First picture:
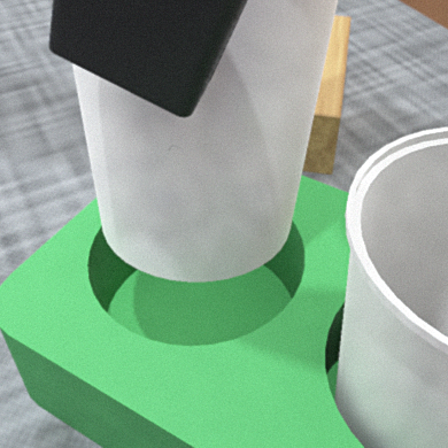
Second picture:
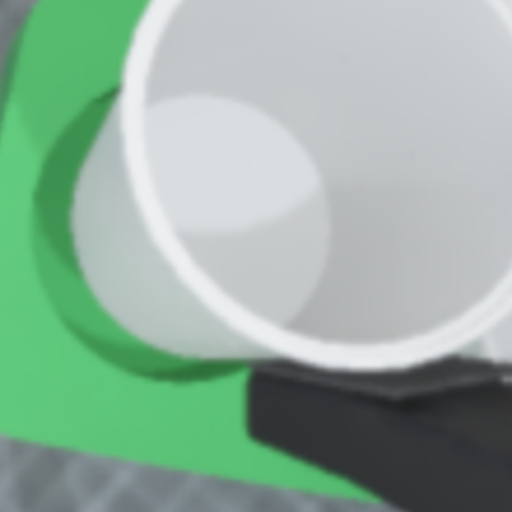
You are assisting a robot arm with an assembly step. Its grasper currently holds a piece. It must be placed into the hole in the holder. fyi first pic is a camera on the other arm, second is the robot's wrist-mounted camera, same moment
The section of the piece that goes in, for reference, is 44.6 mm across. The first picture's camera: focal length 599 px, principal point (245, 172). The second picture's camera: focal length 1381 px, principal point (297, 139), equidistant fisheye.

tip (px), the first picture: (197, 215)
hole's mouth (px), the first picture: (197, 251)
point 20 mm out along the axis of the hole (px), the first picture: (194, 194)
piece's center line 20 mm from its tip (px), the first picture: (198, 144)
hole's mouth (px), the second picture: (185, 227)
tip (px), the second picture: (206, 222)
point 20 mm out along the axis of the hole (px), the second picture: (214, 223)
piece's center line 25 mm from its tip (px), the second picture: (247, 196)
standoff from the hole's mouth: 12.9 mm
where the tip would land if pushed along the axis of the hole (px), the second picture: (187, 225)
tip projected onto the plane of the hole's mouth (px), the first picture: (199, 250)
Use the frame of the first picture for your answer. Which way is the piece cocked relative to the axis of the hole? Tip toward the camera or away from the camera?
toward
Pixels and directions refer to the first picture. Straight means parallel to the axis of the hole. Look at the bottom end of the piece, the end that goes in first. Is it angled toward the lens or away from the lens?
toward
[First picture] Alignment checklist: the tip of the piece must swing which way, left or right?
right
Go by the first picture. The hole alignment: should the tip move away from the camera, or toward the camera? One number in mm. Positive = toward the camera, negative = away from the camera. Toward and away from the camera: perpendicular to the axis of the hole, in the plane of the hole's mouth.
0.2
